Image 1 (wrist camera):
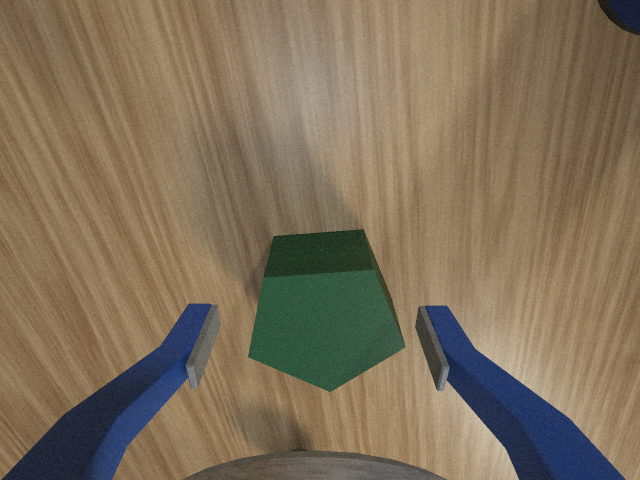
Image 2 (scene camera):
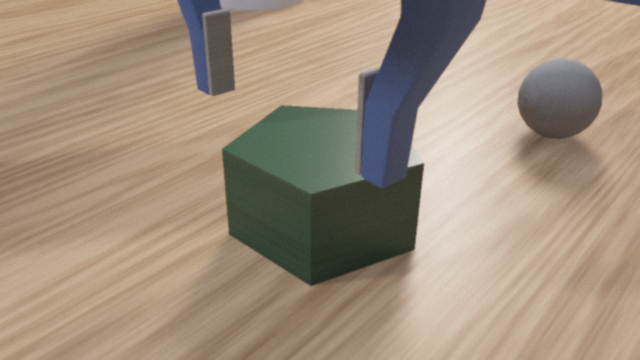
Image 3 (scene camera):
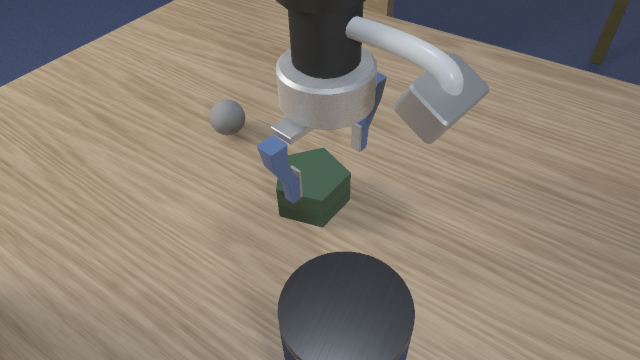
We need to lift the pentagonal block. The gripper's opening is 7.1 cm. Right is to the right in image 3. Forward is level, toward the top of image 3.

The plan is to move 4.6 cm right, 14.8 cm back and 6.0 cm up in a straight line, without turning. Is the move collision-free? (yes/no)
no
